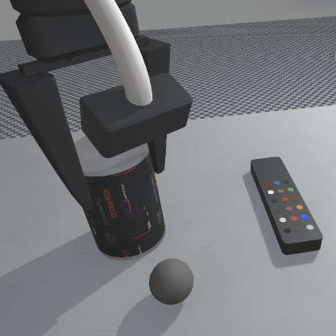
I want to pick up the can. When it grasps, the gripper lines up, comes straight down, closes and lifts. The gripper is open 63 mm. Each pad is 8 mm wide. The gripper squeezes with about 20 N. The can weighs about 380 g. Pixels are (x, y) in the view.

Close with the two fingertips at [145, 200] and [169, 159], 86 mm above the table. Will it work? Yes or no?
No
